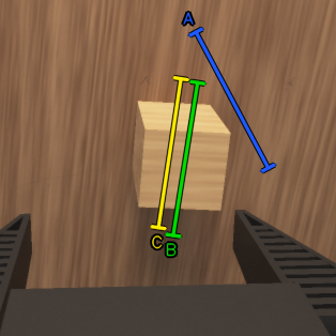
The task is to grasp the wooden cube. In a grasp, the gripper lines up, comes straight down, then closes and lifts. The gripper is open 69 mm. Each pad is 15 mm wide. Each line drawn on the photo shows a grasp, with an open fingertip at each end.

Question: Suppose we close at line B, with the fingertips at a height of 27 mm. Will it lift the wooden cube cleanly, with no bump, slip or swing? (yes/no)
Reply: yes
